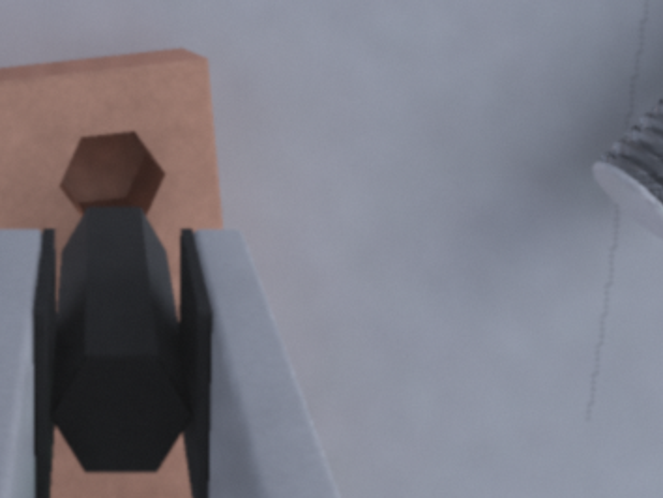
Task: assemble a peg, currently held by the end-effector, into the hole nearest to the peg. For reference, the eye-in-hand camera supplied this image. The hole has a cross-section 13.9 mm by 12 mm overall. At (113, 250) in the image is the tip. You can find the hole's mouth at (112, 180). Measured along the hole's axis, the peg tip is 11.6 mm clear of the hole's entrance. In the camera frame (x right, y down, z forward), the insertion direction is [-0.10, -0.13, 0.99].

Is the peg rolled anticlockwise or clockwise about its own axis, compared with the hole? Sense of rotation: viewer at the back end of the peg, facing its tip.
Clockwise
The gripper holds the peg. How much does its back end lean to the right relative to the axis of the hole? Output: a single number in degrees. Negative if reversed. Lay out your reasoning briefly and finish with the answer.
Tip at (113, 250)
30 mm back along its center line: (117, 336)
If it were straight, that would be at (146, 311)
The difference has a component of 28.6 px to the left
At about 9.9 px/mm, that's 28.6 / 9.9 = 2.9 mm
Its back end leans asin(2.9 / 30) = 6° that way, so its tip points to the right
Answer: -6
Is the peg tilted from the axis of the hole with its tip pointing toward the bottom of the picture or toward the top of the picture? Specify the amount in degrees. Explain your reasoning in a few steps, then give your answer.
Tip at (113, 250)
30 mm back along its center line: (117, 336)
If it were straight, that would be at (146, 311)
The difference has a component of 24.5 px toward the bottom of the picture
At about 9.71 px/mm, that's 24.5 / 9.71 = 2.5 mm
Its back end leans asin(2.5 / 30) = 5° that way, so its tip points toward the top of the picture
Answer: Up, 5°
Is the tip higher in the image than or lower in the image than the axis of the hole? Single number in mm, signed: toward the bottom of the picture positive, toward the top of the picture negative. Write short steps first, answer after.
Tip at (113, 250), hole at (112, 180)
Gap along the axis ≈ 11.6 mm
Pushed straight in, it lands at (104, 231)
Its miss has a component of 51.7 px toward the bottom of the picture
Scale that way ≈ 7.64 px/mm
Offset = 51.7 / 7.64 = 6.8 mm
Answer: +6.8
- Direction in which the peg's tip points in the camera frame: [0.00, -0.22, 0.98]
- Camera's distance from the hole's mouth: 18.2 cm
